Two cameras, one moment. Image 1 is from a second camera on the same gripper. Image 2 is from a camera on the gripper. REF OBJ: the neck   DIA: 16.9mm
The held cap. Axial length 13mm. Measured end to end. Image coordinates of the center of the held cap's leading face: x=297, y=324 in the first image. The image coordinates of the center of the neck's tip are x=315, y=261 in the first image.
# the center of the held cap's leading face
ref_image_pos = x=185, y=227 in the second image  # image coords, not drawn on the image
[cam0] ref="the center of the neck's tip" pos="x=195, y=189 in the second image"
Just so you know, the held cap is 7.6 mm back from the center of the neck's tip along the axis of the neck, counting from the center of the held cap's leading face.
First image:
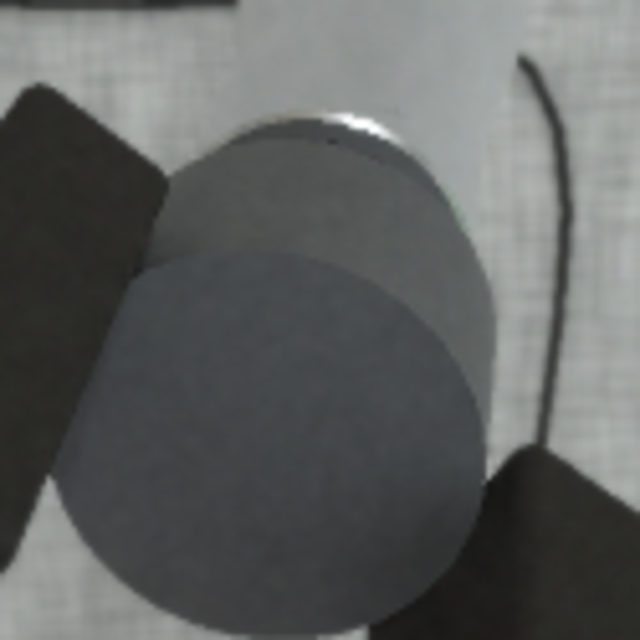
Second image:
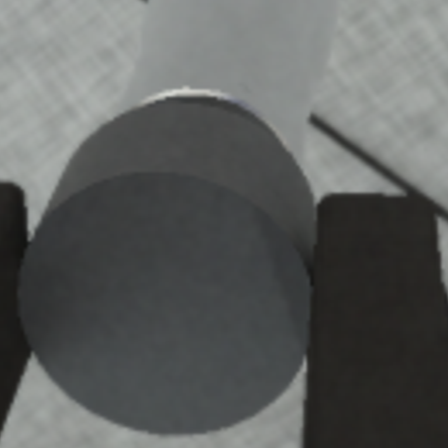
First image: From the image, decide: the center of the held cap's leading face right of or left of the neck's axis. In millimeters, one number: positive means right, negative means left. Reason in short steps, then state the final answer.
Leading end at x=297, y=324, neck at x=315, y=261
Gap along the axis ≈ 7.6 mm
Pushed straight on, it lands at x=313, y=262
Its miss has a component of 1.3 px left
Scale that way ≈ 18.63 px/mm
Offset = 1.3 / 18.63 = 0.1 mm
Answer: -0.1
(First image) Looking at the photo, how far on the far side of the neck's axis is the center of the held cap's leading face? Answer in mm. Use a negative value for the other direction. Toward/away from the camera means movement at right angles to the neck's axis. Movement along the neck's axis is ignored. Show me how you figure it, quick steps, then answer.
The first image: leading end at x=297, y=324, neck at x=315, y=261
The second image: leading end at x=185, y=227, neck at x=195, y=189
Let g be the gap along the axis, d the offset away from the first image's camera, and s the offset to the right in the first image
s ≈ -0.1 mm
In the first image it looks 3.3 mm out along the axis: 0.43 g + 0.9 d = 3.3
In the second image it looks 3.0 mm out along the axis: 0.41 g - 0.73 d + 0.55 s = 3.0
Solving: g = 7.6 mm, d = 0.1 mm
Answer: +0.1
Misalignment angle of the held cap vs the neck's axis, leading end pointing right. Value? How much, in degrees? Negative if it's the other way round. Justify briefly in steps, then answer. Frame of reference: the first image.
Leading end at x=297, y=324
10 mm back along its center line: x=272, y=419
If it were straight, that would be at x=272, y=419
The difference has a component of 0.2 px left
At about 21.47 px/mm, that's 0.2 / 21.47 = 0.0 mm
Its rear end leans asin(0.0 / 10) = 0° that way
Answer: 0
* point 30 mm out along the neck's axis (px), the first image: x=238, y=559
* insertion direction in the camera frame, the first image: [-0.05, -0.31, 0.95]
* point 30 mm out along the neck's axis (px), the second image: x=146, y=379
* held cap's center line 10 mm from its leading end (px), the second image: x=170, y=287
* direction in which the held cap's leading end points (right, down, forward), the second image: [-0.06, -0.28, 0.96]
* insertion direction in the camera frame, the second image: [-0.06, -0.28, 0.96]
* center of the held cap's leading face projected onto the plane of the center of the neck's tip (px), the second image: x=196, y=187
